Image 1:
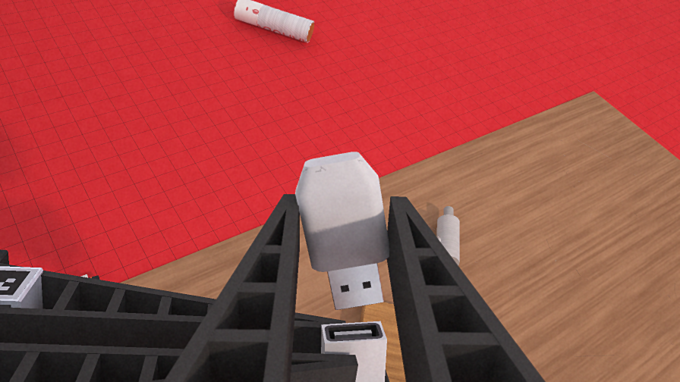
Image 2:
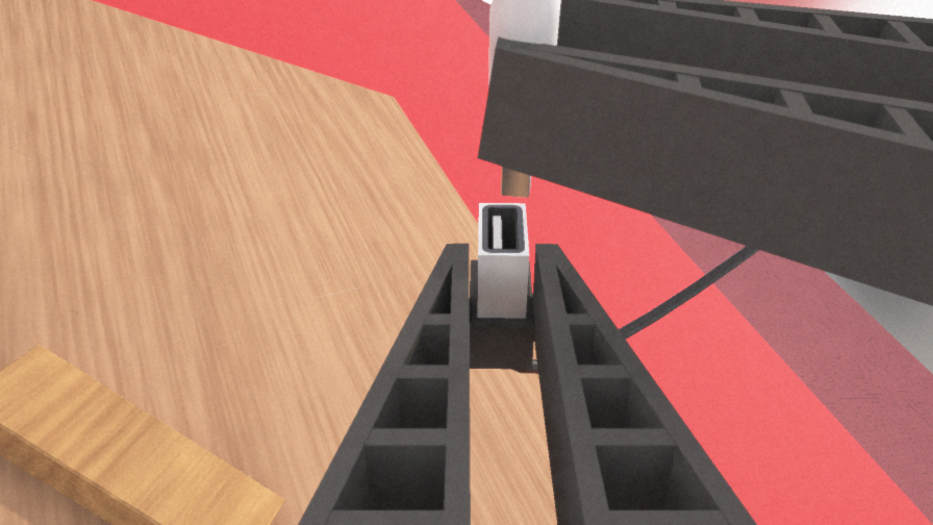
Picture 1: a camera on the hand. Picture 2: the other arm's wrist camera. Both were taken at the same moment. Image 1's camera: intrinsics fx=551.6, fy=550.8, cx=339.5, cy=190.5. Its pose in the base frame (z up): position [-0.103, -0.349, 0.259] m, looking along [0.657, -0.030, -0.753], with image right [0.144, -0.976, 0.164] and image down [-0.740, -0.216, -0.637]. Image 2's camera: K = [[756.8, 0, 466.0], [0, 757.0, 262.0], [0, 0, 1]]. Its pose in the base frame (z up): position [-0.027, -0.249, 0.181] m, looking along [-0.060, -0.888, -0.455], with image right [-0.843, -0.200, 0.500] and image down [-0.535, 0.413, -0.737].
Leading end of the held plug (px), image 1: [359, 301]
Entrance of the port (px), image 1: [353, 331]
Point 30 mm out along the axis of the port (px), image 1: [357, 224]
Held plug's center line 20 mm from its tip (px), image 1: [345, 229]
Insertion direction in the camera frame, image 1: [-0.02, 0.94, 0.35]
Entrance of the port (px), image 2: [502, 228]
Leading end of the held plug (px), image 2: [518, 172]
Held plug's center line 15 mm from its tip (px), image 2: [522, 93]
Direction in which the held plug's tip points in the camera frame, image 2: [0.01, 0.68, 0.74]
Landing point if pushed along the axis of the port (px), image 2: [515, 225]
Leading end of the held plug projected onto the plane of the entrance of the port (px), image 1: [357, 336]
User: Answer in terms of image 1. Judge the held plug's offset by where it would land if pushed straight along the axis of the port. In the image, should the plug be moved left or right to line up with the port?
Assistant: Left
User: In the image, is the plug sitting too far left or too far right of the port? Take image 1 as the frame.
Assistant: Right
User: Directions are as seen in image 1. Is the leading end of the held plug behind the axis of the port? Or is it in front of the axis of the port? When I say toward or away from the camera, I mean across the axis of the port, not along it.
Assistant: In front
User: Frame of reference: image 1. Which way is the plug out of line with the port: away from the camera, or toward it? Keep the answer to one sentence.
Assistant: It is out of line toward the camera.
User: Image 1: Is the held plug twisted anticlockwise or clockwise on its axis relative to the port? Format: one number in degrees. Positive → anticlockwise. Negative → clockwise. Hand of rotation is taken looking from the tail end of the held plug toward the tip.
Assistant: -6
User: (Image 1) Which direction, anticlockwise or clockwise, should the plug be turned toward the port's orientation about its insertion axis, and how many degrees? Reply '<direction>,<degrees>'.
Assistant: anticlockwise,6
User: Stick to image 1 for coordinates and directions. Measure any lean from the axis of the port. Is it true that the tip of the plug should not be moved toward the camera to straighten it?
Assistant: No
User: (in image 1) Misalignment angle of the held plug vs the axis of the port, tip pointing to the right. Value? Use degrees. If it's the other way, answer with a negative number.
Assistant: 11
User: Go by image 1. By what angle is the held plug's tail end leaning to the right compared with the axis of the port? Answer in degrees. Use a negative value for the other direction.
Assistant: -11
